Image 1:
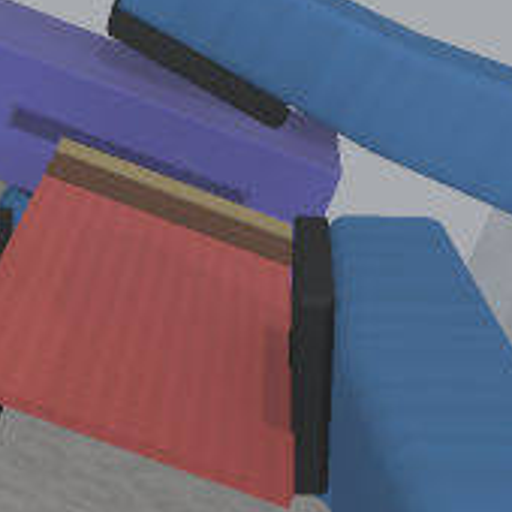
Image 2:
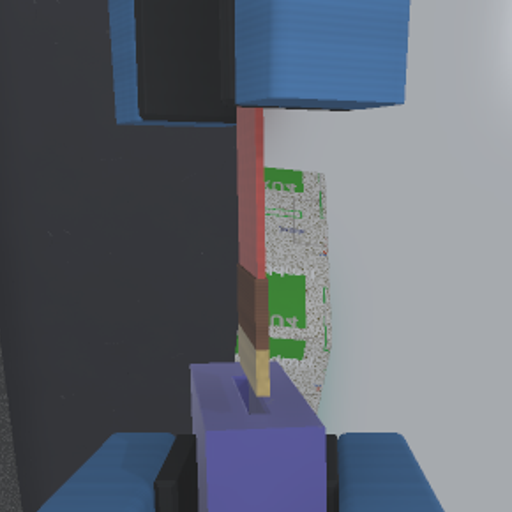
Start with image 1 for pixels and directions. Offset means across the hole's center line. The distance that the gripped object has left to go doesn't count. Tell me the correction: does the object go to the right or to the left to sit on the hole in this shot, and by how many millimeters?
To the left, 4.0 millimeters

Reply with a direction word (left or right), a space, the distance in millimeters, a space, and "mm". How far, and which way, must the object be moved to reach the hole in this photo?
left 4.0 mm

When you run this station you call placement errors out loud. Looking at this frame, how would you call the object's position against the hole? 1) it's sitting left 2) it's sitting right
2

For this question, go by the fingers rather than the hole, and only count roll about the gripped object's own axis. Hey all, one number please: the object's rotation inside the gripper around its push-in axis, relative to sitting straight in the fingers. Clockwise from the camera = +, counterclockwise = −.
20°

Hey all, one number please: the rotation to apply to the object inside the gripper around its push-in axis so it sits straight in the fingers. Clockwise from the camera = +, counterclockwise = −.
-20°

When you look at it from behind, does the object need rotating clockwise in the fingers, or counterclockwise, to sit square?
counterclockwise
